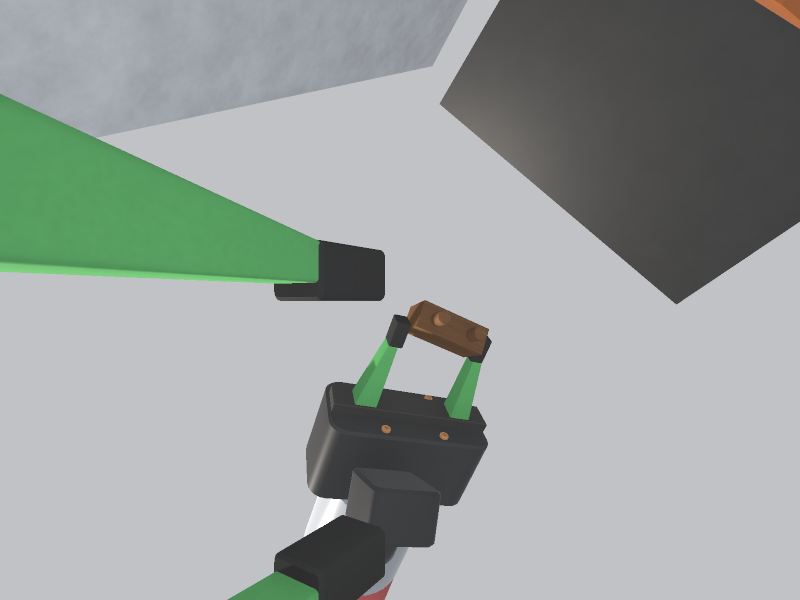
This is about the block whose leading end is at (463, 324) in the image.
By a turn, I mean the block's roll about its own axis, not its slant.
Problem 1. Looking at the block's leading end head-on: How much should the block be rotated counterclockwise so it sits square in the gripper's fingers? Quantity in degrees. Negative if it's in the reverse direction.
12
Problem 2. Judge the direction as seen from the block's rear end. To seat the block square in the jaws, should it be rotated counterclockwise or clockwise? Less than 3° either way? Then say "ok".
clockwise
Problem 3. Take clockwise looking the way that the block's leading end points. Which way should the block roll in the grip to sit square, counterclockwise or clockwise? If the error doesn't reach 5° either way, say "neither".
clockwise
